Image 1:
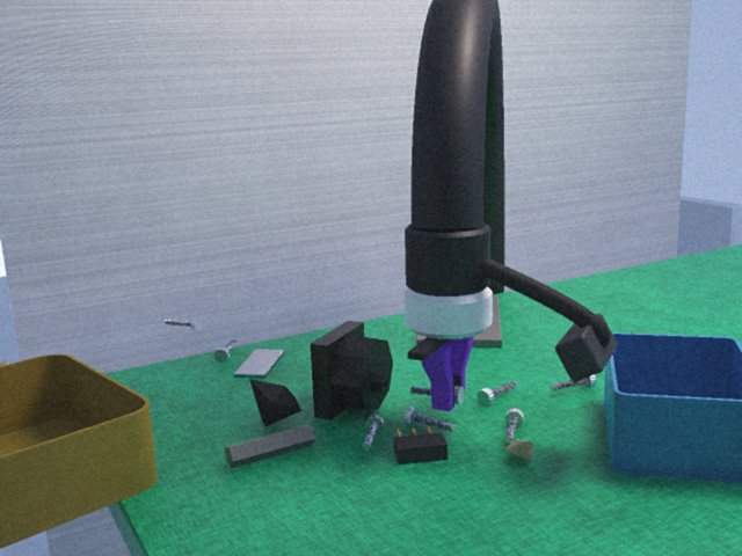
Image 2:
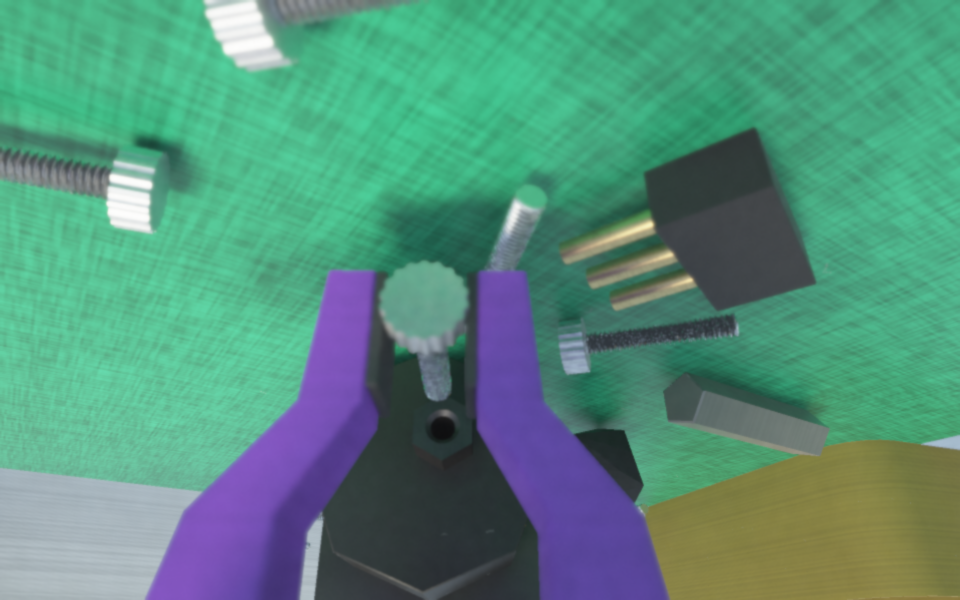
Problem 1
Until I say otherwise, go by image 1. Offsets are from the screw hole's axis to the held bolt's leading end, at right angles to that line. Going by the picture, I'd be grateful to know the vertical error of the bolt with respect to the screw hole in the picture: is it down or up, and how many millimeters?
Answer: Down, 1.1 mm
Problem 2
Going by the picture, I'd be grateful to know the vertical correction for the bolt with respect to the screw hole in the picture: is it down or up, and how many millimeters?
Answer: Up, 1.1 mm
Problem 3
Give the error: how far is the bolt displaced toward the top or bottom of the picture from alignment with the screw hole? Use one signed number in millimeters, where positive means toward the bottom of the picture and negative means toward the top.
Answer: +1.1 mm
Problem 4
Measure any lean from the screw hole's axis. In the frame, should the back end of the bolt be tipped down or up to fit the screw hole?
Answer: down
